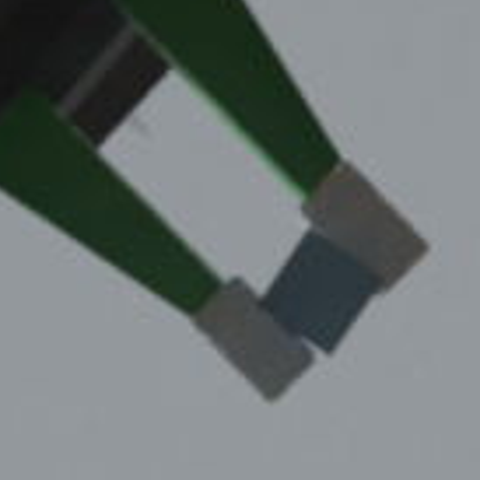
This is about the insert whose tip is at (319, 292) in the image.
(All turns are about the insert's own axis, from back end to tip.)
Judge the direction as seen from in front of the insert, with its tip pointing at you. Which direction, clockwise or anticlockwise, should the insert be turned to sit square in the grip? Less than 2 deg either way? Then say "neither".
clockwise
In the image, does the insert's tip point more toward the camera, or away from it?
toward
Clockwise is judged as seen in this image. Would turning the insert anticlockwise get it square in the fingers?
no
